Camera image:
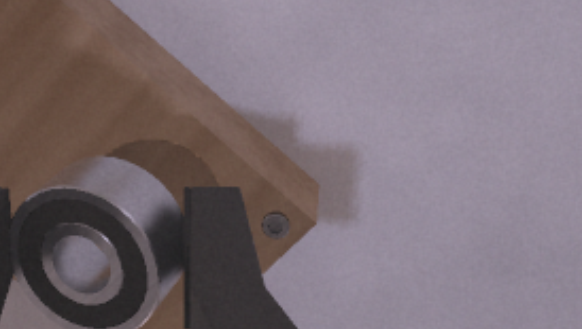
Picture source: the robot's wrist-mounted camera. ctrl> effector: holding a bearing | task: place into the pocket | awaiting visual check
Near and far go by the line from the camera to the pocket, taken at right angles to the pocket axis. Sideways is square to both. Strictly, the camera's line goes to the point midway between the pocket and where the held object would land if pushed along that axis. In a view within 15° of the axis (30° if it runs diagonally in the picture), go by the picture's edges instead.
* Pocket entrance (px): (154, 204)
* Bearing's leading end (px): (114, 230)
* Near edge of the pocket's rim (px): (182, 148)
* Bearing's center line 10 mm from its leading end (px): (86, 259)
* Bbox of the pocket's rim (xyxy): [88, 141, 222, 265]
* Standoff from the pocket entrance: 32.2 mm
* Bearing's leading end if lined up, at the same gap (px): (117, 284)
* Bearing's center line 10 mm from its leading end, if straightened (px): (99, 259)
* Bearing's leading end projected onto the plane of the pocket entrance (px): (152, 158)
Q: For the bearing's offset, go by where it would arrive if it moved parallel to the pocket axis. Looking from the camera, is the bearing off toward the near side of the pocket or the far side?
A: Near side
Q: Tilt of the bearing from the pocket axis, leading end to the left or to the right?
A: Right
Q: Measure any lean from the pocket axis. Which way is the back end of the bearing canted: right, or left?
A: It's canted left.
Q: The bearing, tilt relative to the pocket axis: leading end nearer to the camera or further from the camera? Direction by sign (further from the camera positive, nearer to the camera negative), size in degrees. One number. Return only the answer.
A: -8
